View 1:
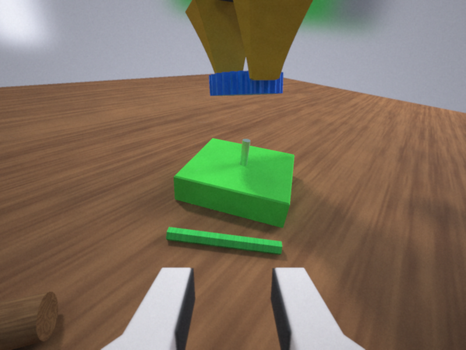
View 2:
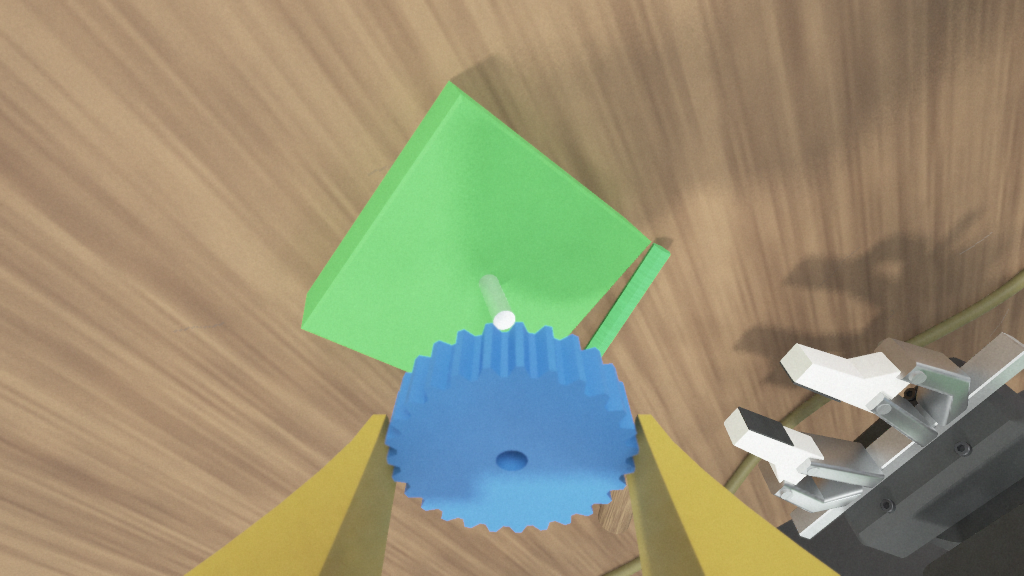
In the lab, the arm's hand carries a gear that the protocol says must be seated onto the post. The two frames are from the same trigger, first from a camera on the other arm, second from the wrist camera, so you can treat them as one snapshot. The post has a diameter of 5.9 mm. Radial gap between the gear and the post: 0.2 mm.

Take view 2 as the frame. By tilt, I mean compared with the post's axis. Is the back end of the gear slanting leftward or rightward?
It slants leftward.

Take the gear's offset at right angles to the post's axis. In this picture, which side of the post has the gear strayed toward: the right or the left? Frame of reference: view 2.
It has strayed toward the left.
